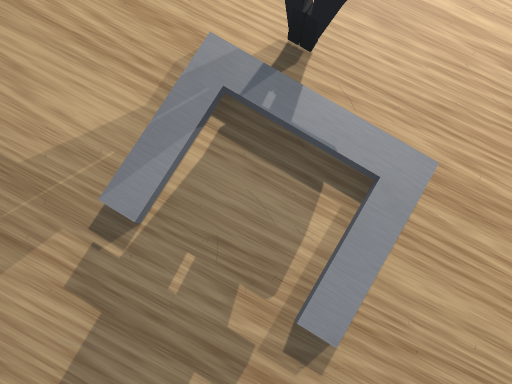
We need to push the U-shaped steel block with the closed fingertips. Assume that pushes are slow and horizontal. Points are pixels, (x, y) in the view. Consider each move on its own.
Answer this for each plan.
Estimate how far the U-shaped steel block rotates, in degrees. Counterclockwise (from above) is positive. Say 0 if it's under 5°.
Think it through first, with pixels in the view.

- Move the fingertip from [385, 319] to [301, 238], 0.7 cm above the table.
Center of mass: [282, 161]
Looking along the push, its line passes 2.5 cm left of the center of mass.
Pushing on the left turns it clockwise.
Answer: -9

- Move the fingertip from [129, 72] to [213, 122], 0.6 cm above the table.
Center of mass: [282, 161]
The line of the push goes through the center of mass.
That leaves almost no lever to turn it.
Answer: 0
